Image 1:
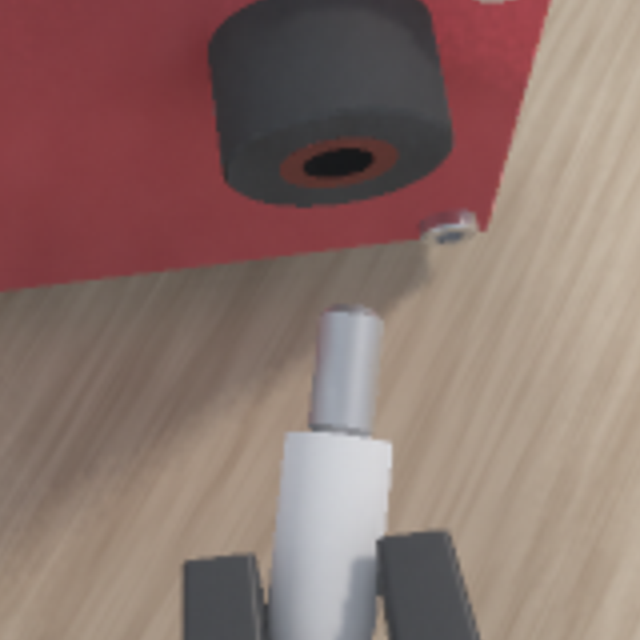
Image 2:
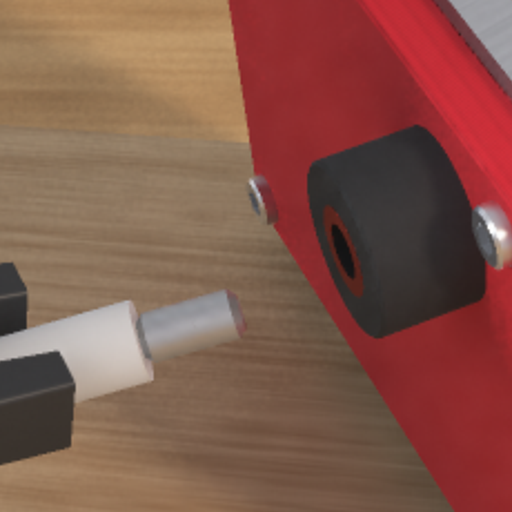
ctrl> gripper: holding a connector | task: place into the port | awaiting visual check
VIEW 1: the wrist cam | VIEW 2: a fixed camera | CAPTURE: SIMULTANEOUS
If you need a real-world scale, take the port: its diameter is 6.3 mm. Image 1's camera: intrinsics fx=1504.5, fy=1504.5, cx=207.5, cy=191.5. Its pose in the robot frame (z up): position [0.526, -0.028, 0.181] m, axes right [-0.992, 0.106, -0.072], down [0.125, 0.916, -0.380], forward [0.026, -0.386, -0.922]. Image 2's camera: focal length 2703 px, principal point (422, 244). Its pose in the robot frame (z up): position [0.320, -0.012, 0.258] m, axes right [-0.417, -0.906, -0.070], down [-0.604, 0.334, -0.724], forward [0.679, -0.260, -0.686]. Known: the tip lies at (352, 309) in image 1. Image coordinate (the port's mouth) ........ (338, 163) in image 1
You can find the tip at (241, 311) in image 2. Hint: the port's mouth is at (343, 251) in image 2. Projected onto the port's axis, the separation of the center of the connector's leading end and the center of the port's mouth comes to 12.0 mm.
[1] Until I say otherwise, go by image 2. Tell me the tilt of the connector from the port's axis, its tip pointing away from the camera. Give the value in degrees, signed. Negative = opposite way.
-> -15
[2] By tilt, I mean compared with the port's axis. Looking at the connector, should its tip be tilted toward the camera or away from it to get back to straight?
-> away
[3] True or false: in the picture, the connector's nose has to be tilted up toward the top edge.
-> True
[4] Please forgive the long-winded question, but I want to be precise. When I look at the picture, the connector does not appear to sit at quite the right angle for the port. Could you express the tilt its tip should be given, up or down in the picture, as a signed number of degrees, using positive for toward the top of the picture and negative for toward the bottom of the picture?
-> +4°
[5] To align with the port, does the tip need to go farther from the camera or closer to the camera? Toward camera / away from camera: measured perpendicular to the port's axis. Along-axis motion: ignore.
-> closer
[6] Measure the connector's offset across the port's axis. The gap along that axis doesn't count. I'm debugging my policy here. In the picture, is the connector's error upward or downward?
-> Downward
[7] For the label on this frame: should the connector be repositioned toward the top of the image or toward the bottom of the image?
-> Top
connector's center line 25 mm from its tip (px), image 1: (321, 612)
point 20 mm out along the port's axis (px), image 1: (373, 388)
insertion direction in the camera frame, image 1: [-0.11, -0.92, 0.39]
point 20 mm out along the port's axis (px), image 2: (167, 315)
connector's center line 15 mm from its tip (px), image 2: (104, 350)
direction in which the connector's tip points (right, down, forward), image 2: [0.96, -0.28, 0.00]
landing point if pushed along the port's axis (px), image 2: (344, 273)
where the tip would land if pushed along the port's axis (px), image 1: (333, 180)
